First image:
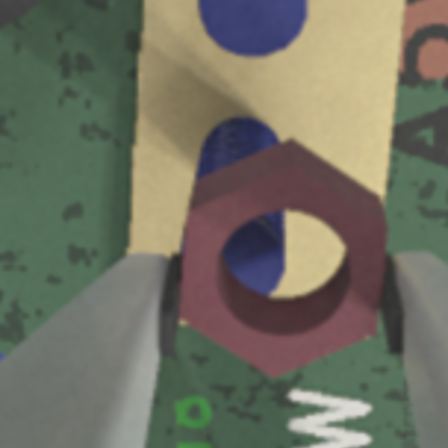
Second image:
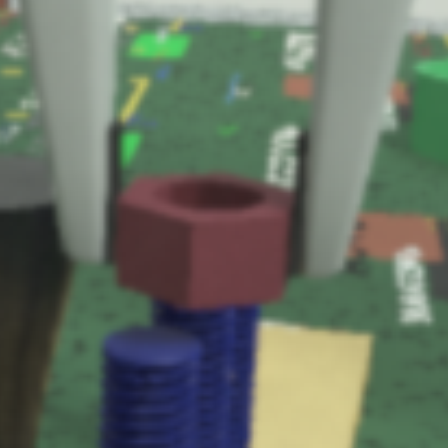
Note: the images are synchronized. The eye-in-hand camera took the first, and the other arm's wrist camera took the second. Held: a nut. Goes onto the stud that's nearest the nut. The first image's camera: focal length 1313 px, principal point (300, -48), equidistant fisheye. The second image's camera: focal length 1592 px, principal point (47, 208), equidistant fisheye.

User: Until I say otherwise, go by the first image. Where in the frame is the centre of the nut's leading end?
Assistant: (282, 239)
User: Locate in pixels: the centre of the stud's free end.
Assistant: (232, 262)
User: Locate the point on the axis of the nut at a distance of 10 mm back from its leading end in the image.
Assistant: (283, 274)
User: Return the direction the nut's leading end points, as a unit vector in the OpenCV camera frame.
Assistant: [-0.02, -0.13, 0.99]
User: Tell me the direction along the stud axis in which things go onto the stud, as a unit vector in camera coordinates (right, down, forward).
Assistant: [-0.02, -0.13, 0.99]
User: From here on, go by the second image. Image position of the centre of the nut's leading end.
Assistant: (205, 280)
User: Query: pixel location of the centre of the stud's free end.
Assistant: (151, 342)
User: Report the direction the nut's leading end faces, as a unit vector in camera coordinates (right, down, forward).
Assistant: [-0.02, 0.96, 0.28]
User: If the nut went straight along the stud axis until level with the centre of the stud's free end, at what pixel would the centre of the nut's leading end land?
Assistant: (203, 330)
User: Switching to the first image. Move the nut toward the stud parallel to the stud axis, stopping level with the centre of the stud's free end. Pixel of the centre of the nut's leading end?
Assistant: (282, 219)
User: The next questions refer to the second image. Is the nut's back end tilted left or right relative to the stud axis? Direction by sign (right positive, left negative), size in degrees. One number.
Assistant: 0.0
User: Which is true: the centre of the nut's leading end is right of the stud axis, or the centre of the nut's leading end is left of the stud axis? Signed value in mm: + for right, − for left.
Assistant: 5.9
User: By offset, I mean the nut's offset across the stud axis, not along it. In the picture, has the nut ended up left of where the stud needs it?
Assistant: No
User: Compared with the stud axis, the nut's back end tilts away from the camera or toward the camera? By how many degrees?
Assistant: 0.0 deg
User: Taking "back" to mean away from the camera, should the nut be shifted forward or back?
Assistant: forward
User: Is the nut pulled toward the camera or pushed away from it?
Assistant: pushed
